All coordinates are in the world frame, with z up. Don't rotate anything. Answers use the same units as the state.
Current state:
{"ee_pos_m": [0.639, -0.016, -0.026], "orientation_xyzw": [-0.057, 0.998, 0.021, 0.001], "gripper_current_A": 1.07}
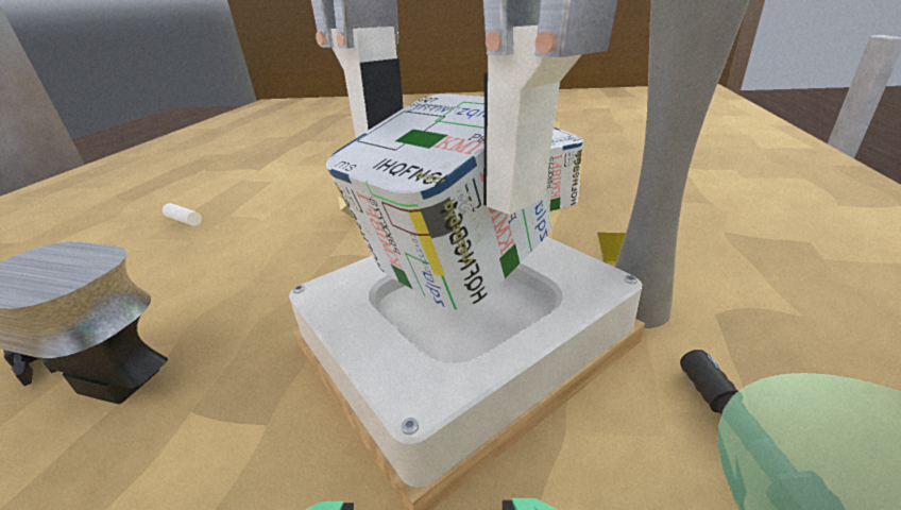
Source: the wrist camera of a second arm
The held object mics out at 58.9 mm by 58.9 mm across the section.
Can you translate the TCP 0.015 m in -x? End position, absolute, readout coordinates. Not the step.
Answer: [0.624, -0.016, -0.026]
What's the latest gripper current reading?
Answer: 1.07 A
